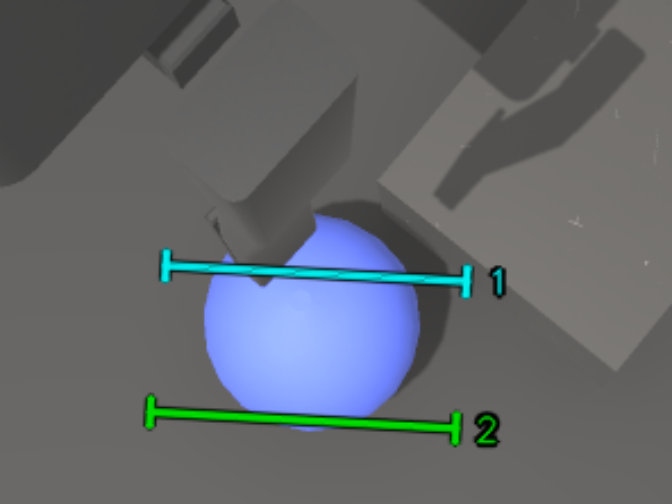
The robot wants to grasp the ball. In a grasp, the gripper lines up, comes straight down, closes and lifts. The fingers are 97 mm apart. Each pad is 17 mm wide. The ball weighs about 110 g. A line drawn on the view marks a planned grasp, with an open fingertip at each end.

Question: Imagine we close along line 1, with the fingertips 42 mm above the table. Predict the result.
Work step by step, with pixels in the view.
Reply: Open fingertips: (165, 265) and (466, 281)
Way in: clear.
The fingers overlap it by 27 mm from their tips.
Width at the pads: 65 mm
Once gripped, the pads press on it about 15° from head-on.
Weight: about 110 g
Center of mass: (312, 324), 15 mm horizontally from the middle of where it's gripped
The pads can hold that.
Answer: It's held firmly, and lifts cleanly.
